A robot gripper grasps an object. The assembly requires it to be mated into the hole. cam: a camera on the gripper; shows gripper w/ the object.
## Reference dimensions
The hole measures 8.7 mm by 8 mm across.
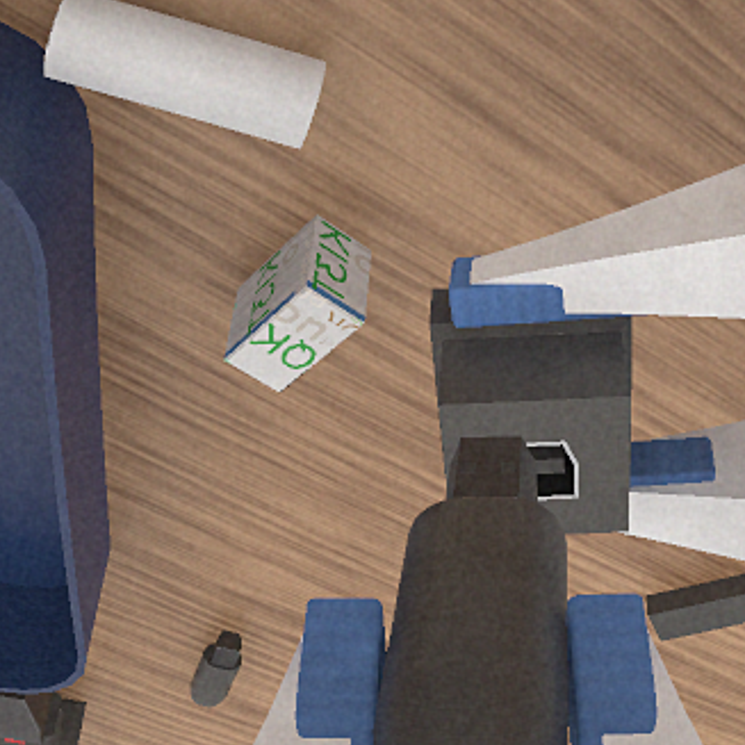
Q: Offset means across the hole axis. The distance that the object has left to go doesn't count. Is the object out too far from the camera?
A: No
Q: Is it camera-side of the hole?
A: Yes.
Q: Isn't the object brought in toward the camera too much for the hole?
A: Yes
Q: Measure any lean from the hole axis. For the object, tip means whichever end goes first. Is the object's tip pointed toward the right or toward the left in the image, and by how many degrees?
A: Toward the right, 2°
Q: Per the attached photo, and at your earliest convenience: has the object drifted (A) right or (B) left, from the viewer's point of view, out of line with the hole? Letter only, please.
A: B
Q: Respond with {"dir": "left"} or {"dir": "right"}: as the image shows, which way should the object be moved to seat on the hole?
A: {"dir": "right"}
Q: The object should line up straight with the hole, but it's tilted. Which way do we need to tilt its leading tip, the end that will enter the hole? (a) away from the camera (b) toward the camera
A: b
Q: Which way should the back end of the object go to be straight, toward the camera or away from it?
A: Away from the camera, by 9°.
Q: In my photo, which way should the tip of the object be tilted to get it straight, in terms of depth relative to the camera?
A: Toward the camera
